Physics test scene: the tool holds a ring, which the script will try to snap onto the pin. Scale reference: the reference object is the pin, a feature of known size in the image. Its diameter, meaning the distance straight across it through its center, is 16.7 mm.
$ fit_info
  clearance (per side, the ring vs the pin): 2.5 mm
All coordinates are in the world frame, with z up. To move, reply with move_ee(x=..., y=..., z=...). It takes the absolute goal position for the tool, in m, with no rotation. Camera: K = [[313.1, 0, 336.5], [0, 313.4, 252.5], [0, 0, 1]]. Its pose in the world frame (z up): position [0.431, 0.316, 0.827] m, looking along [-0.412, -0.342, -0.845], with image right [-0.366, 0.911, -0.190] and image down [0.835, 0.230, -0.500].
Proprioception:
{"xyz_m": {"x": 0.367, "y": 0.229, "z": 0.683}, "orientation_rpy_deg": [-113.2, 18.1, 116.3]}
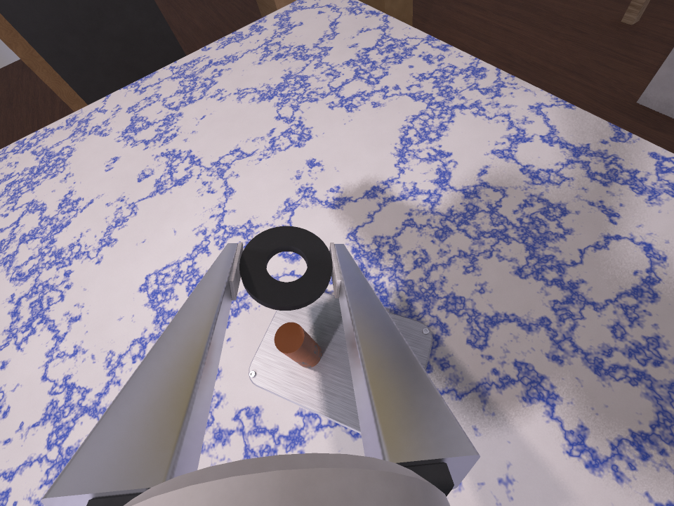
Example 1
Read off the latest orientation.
[-113.2, 18.1, 116.3]

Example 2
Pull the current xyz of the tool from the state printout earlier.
{"x": 0.367, "y": 0.229, "z": 0.683}

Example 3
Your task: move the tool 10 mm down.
move_ee(x=0.367, y=0.229, z=0.673)
